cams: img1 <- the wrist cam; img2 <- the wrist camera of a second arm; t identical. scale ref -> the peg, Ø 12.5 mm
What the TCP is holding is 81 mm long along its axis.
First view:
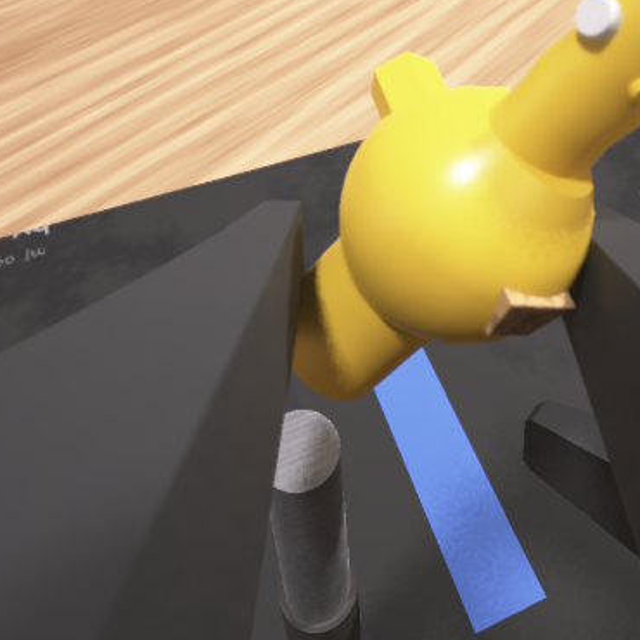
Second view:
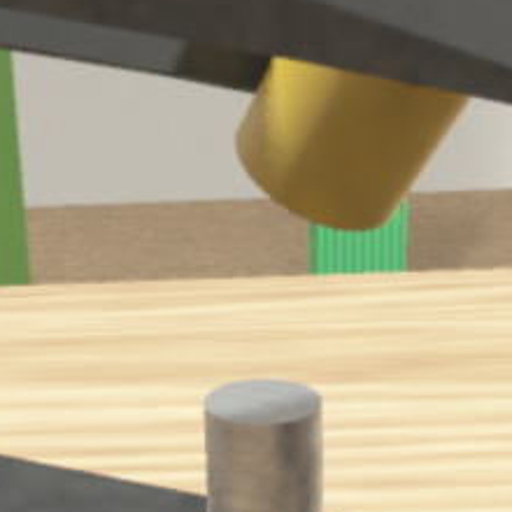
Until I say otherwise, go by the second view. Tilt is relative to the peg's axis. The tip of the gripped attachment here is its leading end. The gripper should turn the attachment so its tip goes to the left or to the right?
So the tip goes to the right.

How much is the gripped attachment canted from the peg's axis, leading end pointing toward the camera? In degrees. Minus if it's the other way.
-25

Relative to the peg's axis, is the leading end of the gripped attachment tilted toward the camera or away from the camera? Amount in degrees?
Away, 25°

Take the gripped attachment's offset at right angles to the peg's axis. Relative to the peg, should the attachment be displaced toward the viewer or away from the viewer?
Away from the viewer

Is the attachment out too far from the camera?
No
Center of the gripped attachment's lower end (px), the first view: (329, 339)
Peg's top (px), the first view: (299, 449)
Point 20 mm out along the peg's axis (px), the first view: (289, 373)
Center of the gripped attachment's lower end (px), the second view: (315, 171)
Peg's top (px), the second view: (262, 400)
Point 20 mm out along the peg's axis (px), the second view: (259, 213)
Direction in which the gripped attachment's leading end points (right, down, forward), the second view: [-0.36, 0.67, 0.65]
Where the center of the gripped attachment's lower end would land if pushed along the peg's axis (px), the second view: (316, 409)
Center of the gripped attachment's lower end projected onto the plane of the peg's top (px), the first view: (337, 435)
